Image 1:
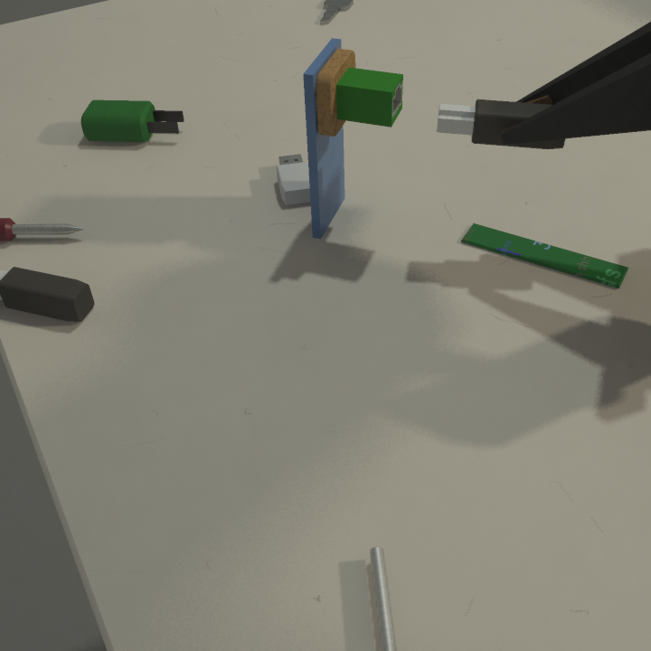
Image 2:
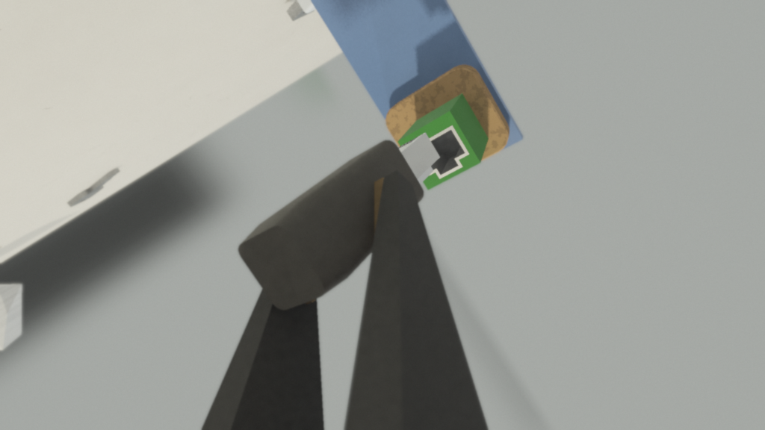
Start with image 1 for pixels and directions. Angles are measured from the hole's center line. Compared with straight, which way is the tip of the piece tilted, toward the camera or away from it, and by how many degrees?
Toward the camera, 11°

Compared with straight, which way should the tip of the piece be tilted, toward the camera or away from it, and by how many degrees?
Away from the camera, 11°

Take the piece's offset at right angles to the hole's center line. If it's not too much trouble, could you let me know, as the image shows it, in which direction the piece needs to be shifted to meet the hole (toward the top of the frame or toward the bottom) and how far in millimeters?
Toward the top of the frame, 4.8 mm

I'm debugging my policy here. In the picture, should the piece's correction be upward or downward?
Upward

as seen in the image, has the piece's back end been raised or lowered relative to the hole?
it's been raised.

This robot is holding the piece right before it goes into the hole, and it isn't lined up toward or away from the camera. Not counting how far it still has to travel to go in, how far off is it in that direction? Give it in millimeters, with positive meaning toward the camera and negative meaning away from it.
-2.5 mm
